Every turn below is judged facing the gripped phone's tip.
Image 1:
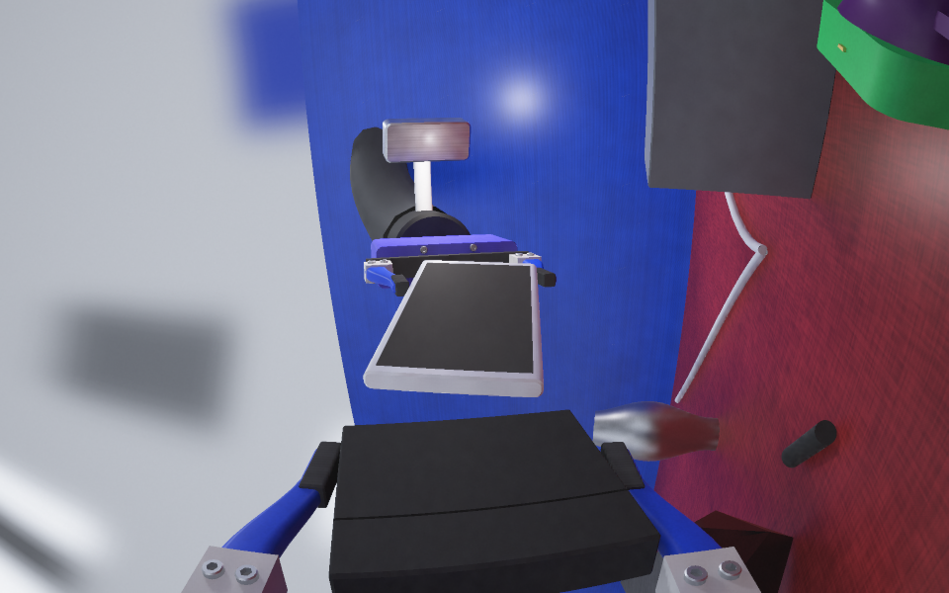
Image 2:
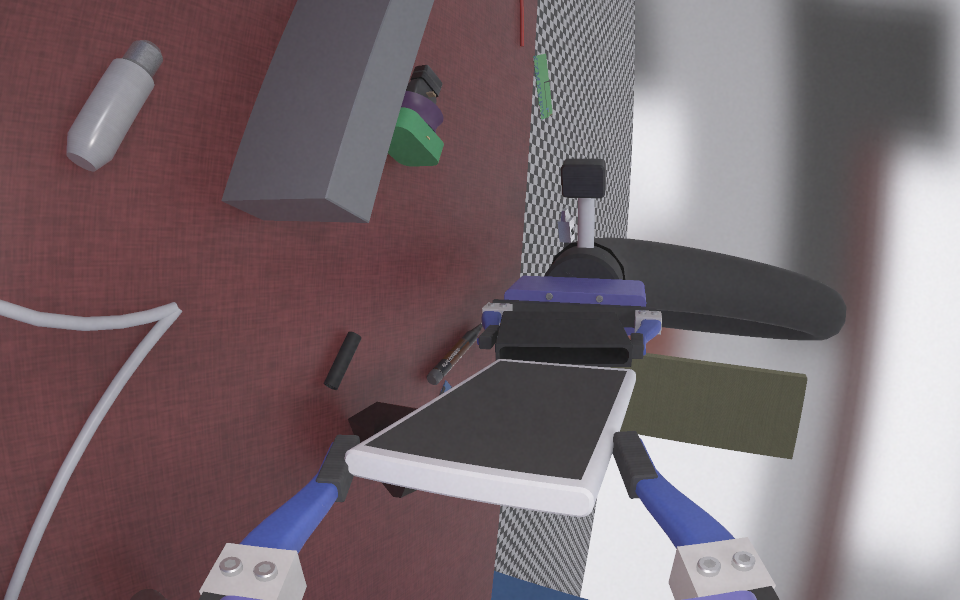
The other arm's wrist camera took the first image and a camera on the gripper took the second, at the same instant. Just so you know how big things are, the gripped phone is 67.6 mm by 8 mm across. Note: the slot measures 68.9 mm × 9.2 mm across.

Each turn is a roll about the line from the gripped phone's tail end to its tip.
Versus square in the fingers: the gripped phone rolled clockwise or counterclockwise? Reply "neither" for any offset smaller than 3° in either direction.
neither

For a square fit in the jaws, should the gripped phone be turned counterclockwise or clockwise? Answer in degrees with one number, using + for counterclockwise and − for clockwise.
-2
